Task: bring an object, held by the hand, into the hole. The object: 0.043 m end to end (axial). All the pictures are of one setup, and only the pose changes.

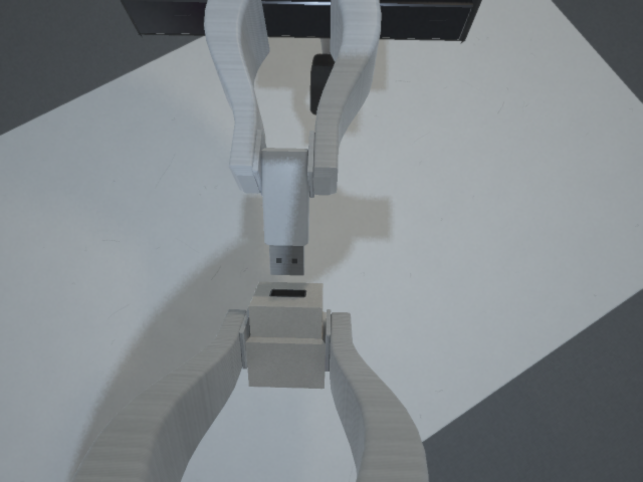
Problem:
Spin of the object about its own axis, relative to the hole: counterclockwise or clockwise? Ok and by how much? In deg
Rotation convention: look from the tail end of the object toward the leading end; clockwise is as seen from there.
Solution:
0°
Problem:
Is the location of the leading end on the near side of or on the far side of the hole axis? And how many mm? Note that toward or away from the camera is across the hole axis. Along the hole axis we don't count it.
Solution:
0 mm
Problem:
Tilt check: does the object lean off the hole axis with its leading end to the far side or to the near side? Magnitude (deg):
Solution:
0°
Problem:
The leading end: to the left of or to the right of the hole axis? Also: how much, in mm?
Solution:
0 mm
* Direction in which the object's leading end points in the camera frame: [-0.02, 0.93, 0.36]

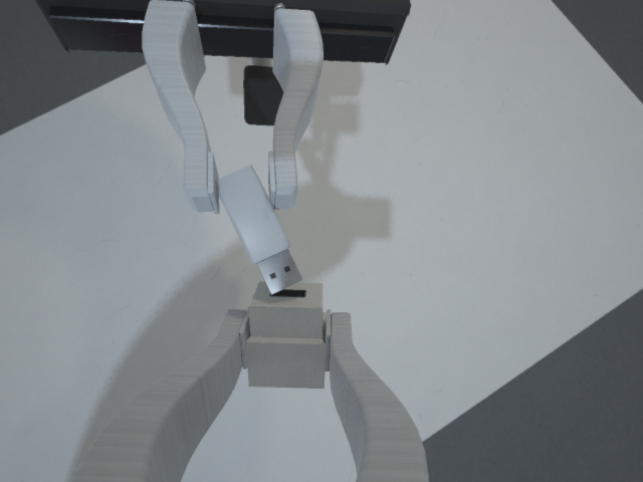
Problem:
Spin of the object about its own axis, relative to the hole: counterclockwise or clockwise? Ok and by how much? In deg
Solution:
Counterclockwise, 12°
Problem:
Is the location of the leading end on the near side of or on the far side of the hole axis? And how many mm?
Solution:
Near side, 4 mm
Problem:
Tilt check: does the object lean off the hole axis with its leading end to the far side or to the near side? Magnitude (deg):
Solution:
Near side, 23°
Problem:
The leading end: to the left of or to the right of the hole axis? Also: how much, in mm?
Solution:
0 mm
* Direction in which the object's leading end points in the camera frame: [0.43, 0.90, 0.02]

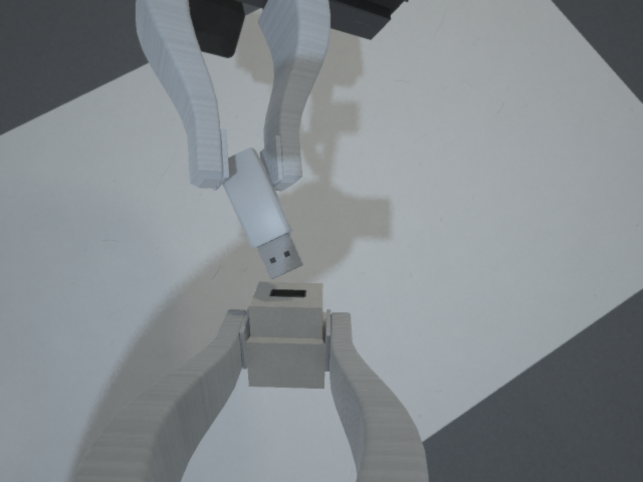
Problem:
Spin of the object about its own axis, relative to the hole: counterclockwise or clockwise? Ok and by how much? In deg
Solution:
Counterclockwise, 2°
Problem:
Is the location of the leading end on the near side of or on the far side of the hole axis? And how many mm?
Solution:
Near side, 4 mm
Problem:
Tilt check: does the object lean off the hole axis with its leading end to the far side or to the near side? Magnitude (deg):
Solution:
Near side, 24°
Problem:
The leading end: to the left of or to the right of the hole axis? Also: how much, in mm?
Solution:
0 mm
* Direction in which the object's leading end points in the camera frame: [0.42, 0.91, 0.00]

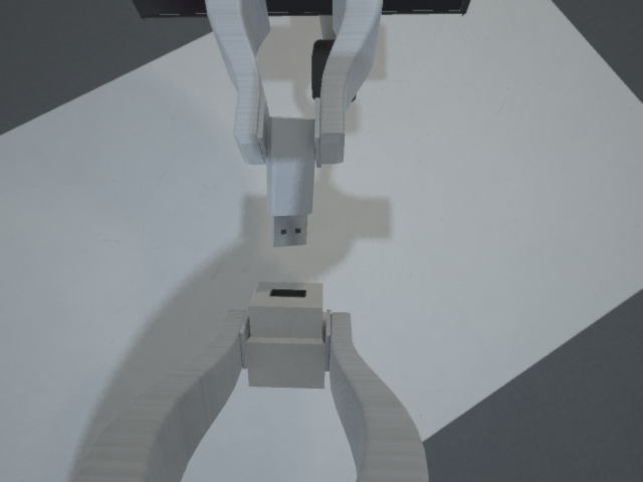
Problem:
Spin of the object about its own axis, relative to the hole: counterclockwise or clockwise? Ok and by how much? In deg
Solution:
Counterclockwise, 22°
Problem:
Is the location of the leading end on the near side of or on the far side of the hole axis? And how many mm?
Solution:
Far side, 4 mm
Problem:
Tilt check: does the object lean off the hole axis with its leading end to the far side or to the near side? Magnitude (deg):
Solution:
Far side, 1°
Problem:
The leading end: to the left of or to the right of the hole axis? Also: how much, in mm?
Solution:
0 mm
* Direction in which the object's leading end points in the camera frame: [-0.06, 0.93, 0.37]

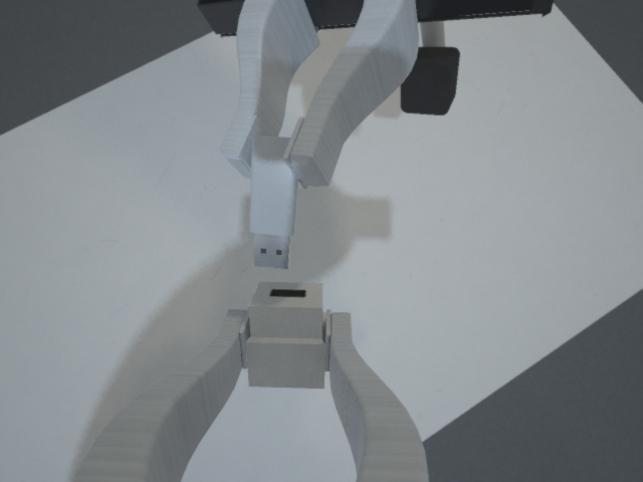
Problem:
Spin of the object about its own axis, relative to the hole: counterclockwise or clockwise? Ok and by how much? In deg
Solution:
Clockwise, 2°
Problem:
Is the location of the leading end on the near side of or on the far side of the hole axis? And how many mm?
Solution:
Near side, 2 mm
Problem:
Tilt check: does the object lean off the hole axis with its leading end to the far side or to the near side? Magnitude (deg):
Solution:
Near side, 5°
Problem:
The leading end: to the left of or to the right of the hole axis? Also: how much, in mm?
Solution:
Left, 5 mm
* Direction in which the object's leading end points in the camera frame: [-0.08, 0.96, 0.26]

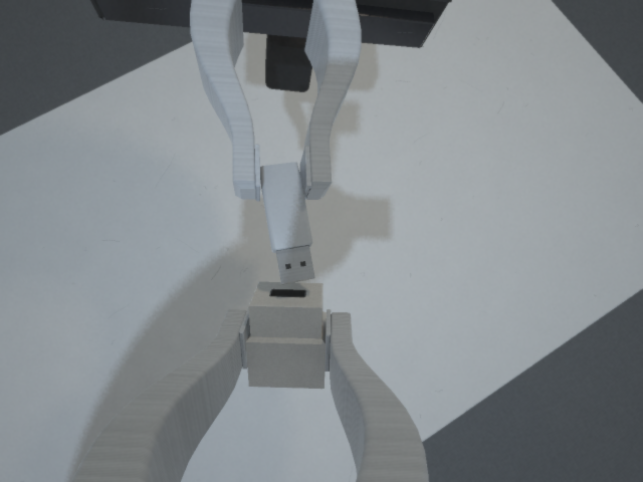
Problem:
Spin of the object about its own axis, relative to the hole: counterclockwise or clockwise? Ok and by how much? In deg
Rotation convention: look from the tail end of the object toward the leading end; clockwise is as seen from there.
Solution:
Counterclockwise, 12°
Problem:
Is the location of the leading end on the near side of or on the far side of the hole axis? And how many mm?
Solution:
Near side, 2 mm
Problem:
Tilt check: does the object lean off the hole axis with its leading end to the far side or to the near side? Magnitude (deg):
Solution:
Near side, 31°
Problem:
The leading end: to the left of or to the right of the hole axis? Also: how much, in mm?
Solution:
Right, 4 mm
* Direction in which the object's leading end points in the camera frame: [0.18, 0.97, -0.14]

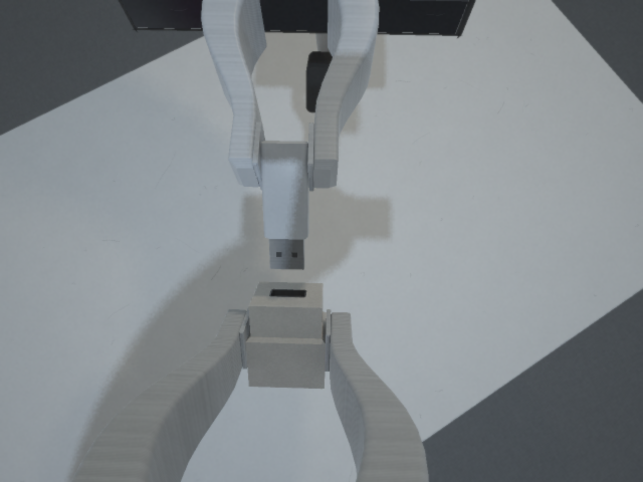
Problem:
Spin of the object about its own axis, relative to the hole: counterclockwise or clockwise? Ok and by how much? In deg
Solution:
0°
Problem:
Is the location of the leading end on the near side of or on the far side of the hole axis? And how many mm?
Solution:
0 mm
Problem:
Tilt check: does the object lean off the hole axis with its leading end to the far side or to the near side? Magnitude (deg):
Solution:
0°
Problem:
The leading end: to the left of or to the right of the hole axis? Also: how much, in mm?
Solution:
0 mm
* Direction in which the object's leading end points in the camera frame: [-0.02, 0.93, 0.36]

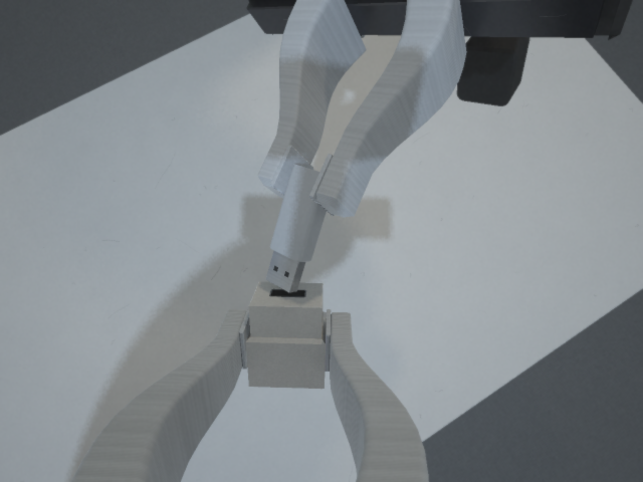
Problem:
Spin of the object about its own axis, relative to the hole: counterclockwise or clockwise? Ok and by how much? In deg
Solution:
Clockwise, 35°
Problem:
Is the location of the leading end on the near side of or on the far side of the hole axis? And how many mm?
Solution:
0 mm
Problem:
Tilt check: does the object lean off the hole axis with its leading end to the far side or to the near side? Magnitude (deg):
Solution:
Near side, 9°
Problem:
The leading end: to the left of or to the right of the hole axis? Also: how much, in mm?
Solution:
Left, 3 mm
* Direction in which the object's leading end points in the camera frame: [-0.29, 0.94, 0.17]
